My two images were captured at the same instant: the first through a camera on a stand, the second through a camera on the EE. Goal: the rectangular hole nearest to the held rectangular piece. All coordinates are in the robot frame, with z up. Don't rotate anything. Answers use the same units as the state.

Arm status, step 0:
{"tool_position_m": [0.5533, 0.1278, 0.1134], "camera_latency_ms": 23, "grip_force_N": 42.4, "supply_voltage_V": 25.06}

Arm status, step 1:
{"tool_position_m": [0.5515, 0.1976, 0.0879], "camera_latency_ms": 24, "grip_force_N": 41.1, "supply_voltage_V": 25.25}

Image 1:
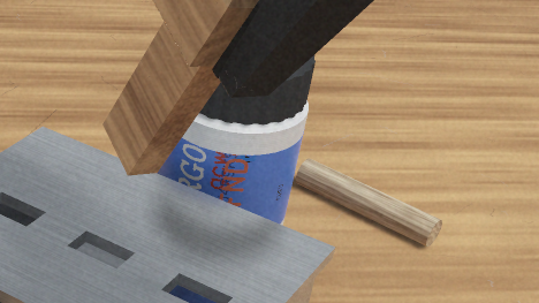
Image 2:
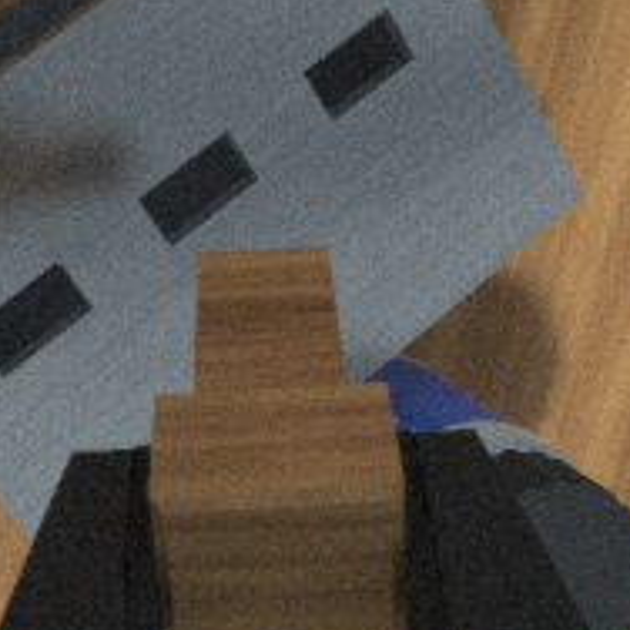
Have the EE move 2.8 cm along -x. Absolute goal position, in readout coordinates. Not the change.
[0.5235, 0.1976, 0.0879]
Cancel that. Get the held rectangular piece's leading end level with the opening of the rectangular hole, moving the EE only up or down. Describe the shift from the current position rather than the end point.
[0.0000, 0.0000, -0.0298]
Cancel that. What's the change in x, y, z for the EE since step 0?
[-0.0018, 0.0698, -0.0255]
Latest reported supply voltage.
25.25 V
